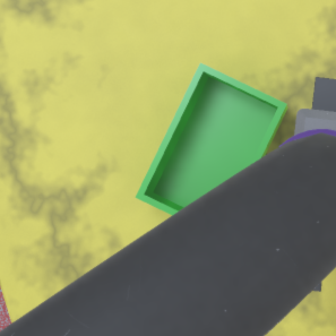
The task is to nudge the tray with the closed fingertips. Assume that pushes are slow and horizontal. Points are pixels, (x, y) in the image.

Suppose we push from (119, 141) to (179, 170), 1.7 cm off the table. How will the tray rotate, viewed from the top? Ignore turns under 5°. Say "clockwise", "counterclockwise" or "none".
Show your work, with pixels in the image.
In the image, it goes mostly right.
The center of mass is at (214, 151).
The push's line passes below the center of mass.
Pushing right, below the center of mass, turns it counterclockwise.
Answer: counterclockwise
